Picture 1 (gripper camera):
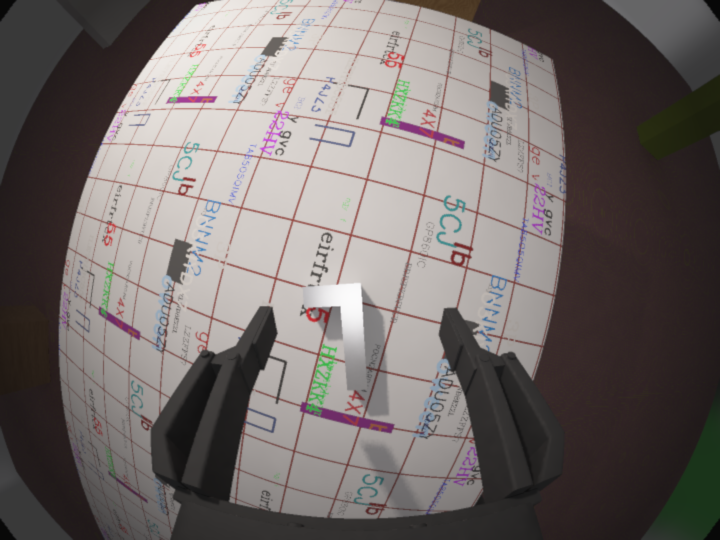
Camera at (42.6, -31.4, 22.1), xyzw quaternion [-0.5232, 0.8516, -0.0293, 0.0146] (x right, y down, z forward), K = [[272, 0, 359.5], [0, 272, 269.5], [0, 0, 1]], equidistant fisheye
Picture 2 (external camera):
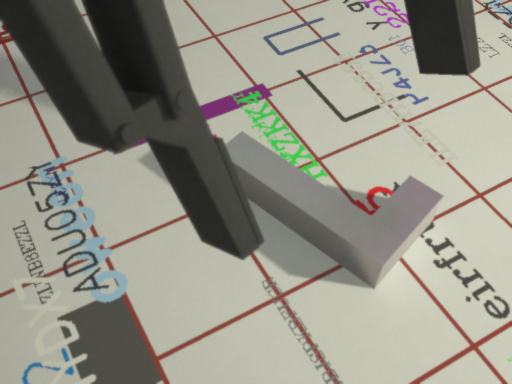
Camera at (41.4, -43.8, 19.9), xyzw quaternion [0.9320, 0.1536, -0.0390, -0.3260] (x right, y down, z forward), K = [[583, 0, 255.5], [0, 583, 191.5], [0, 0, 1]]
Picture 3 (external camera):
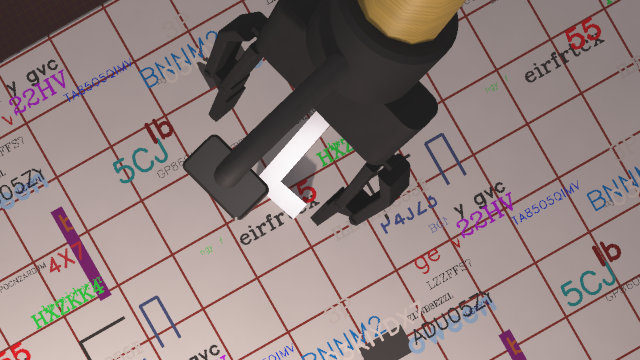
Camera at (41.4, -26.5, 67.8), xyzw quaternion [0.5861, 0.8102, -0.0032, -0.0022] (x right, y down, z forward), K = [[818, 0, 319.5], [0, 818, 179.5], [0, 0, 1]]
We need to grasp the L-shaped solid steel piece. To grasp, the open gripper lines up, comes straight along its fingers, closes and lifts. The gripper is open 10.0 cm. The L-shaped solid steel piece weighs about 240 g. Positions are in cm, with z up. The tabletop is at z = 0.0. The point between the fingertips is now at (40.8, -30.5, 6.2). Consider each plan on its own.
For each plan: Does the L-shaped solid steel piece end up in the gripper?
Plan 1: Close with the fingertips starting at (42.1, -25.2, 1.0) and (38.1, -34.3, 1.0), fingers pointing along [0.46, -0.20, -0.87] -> Yes
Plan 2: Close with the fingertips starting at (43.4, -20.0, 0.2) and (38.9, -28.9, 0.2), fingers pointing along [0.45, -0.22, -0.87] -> No
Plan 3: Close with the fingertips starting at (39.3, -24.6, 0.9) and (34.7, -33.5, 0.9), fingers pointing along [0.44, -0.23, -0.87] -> Yes
